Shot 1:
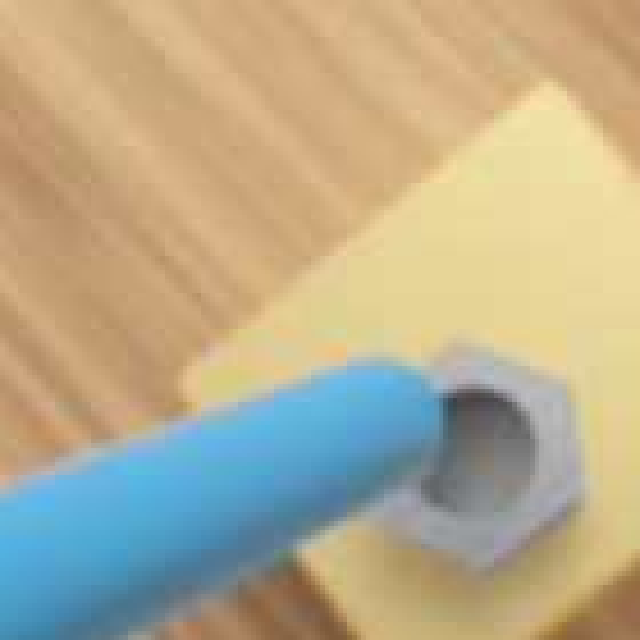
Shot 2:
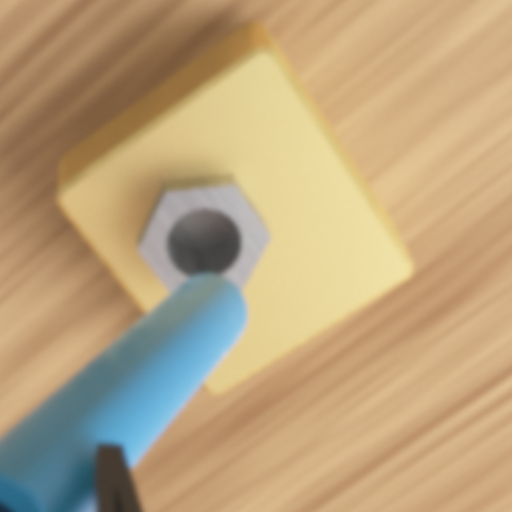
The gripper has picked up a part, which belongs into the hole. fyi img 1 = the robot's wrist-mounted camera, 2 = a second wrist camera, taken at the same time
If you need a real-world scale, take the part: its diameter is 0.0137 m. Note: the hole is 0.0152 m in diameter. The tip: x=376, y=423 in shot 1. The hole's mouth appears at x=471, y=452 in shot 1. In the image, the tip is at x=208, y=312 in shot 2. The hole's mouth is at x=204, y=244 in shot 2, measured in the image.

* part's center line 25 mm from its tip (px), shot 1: x=266, y=473
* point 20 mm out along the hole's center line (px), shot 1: x=444, y=430
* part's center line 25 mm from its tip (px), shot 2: x=174, y=347
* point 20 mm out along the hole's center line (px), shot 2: x=210, y=286
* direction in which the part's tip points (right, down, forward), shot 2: [0.28, -0.34, 0.90]
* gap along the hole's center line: 38.7 mm
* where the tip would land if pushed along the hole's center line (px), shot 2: x=196, y=226
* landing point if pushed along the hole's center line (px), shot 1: x=438, y=467

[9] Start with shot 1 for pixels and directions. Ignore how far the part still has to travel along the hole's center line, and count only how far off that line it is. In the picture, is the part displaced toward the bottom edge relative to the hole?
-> Yes

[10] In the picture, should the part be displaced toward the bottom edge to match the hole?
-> No

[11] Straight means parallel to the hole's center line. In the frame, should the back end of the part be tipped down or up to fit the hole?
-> up

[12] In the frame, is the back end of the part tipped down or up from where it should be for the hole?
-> down

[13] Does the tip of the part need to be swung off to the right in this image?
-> No.

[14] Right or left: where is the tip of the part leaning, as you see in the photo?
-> right
